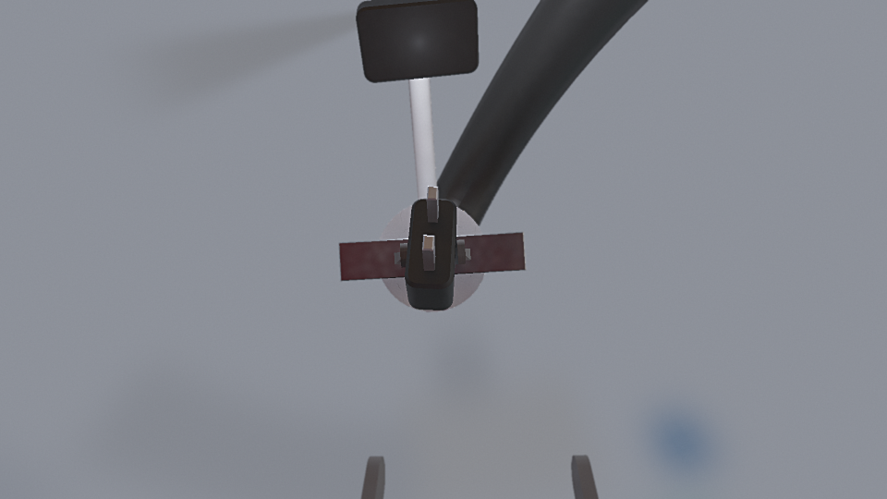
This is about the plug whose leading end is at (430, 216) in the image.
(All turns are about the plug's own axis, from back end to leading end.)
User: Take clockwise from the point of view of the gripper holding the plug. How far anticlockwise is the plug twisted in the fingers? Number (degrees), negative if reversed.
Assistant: 7

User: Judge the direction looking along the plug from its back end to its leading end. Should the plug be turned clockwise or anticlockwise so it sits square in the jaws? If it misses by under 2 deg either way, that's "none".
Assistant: Clockwise
